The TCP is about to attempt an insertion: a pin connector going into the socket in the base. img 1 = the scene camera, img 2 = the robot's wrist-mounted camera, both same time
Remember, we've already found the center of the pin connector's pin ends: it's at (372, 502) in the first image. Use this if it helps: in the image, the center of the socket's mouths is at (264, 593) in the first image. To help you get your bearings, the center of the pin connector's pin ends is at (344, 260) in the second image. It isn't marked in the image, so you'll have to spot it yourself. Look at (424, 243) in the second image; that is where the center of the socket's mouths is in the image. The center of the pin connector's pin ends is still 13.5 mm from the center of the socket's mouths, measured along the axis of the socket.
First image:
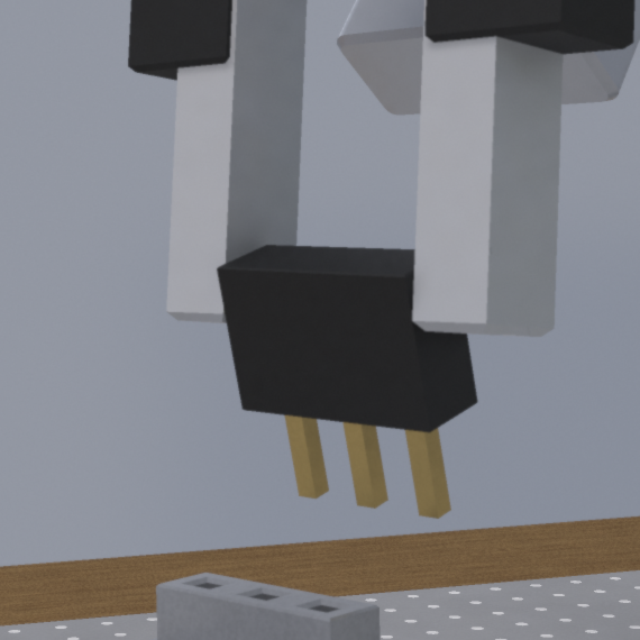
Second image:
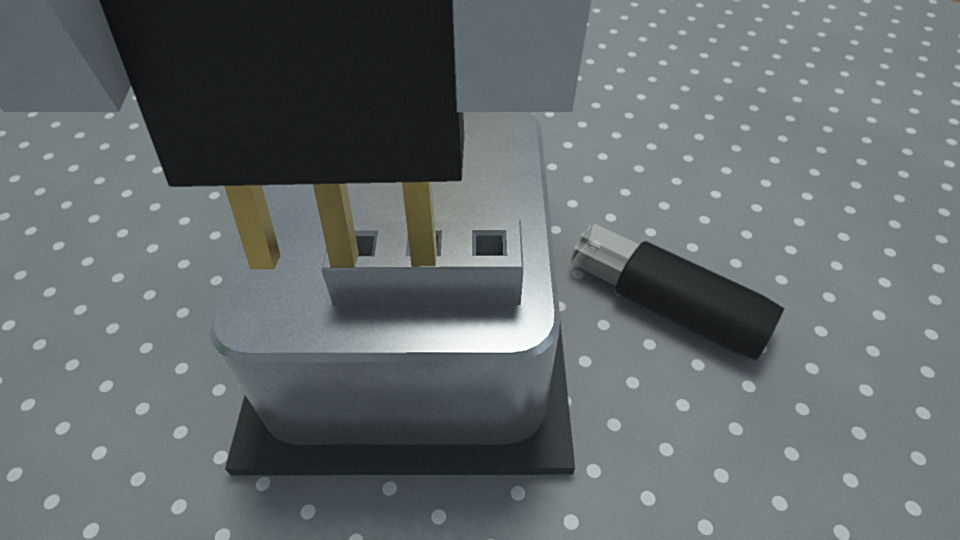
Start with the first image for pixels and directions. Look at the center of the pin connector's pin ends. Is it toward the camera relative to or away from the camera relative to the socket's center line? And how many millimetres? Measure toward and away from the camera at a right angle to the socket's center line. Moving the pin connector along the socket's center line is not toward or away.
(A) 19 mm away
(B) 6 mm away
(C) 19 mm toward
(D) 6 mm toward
B
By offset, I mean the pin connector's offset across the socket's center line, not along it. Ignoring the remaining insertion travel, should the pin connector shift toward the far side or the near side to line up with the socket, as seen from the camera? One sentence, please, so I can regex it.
It should shift toward the near side.
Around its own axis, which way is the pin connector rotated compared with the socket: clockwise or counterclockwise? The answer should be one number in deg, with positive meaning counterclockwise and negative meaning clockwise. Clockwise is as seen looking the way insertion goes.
0
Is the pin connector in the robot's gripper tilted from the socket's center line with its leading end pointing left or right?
Right
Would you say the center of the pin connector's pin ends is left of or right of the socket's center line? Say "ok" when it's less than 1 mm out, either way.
Right
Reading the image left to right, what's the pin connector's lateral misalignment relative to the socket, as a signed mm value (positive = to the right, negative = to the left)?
+18 mm
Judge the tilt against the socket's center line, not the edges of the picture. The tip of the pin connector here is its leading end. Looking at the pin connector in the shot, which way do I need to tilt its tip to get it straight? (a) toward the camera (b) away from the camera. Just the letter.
a
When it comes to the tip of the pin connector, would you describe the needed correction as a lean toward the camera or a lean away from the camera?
Toward
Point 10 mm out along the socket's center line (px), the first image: (262, 531)
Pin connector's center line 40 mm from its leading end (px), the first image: (332, 265)
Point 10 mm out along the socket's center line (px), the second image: (419, 204)
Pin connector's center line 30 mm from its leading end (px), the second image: (305, 59)
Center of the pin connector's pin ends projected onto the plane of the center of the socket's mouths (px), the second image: (359, 312)
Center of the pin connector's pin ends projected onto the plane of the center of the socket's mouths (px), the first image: (374, 586)
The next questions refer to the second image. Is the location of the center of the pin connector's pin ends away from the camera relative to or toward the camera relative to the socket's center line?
Toward
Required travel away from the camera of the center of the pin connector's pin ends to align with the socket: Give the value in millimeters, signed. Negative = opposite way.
+13
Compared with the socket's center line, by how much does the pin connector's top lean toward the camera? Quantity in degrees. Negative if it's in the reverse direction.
-14
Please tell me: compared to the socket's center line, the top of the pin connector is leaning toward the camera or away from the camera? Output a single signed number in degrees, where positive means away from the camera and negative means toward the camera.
+14
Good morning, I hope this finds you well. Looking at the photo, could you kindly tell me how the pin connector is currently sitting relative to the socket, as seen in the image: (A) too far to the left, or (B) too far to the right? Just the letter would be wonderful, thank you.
A
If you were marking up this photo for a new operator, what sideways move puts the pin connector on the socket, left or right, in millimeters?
Right, 13 mm
